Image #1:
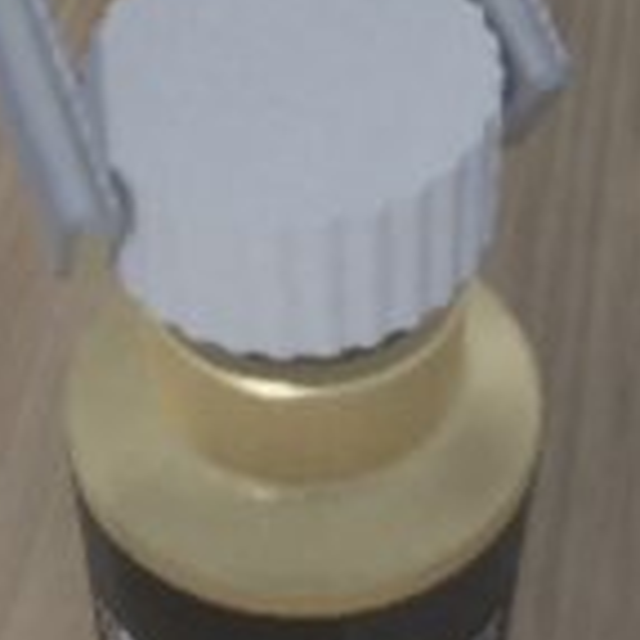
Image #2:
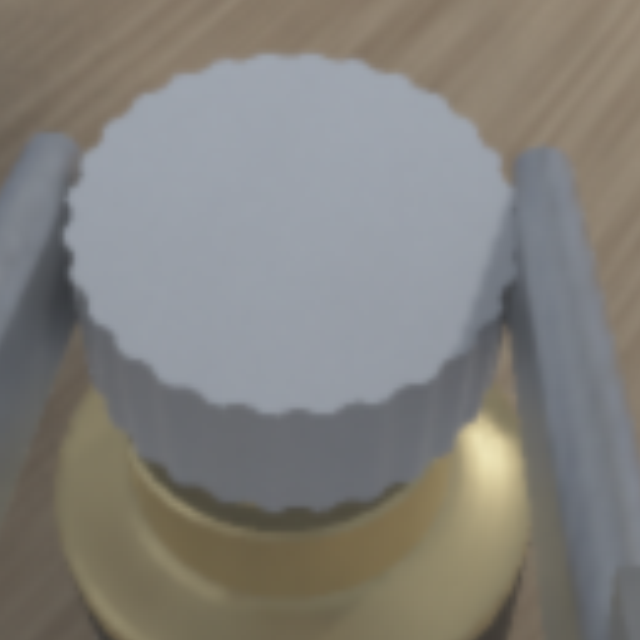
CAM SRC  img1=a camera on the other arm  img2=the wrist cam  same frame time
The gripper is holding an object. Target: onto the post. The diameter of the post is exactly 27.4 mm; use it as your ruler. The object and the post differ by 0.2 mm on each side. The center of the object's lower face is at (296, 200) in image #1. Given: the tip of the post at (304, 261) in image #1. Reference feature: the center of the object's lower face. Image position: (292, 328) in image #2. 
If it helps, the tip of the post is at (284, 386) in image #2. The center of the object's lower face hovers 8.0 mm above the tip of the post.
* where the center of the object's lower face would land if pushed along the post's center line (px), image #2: (296, 381)
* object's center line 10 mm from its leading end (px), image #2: (292, 253)
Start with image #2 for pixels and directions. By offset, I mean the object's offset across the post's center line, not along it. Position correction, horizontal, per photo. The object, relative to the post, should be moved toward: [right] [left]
Left
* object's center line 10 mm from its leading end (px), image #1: (291, 109)
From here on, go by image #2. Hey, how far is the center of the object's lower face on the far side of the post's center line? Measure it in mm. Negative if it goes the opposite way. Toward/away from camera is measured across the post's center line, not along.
0.4
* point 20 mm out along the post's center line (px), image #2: (271, 242)
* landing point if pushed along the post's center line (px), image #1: (296, 268)
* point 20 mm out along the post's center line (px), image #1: (304, 79)
